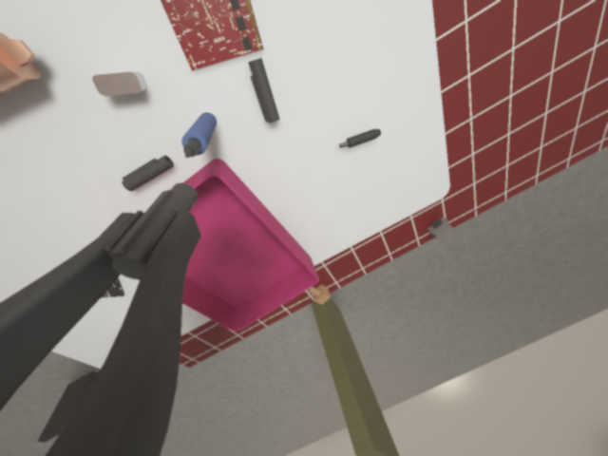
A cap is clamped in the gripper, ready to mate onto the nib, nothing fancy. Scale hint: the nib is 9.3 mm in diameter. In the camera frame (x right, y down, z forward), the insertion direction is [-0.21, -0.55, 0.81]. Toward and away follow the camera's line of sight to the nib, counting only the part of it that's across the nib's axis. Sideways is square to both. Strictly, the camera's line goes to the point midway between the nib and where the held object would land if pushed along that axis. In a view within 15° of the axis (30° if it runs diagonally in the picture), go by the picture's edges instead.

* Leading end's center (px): [185, 193]
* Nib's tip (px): [187, 155]
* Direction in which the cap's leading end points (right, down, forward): [0.00, -0.65, 0.76]
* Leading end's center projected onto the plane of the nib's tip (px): [192, 176]
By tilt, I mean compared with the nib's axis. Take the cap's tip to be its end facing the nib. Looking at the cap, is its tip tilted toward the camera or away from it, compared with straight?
toward
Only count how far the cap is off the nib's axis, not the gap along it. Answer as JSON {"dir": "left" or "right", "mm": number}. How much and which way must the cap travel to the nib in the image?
{"dir": "left", "mm": 7.8}
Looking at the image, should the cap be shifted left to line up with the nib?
Yes
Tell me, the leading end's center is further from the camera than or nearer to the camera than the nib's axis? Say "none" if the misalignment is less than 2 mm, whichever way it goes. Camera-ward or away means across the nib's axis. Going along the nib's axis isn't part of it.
Further
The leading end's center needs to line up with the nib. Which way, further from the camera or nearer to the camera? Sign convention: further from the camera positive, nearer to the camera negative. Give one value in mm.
-10.7
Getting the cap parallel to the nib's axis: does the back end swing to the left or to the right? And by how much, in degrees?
Right, 6 degrees
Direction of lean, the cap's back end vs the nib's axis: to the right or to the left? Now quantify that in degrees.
Left, 6 degrees
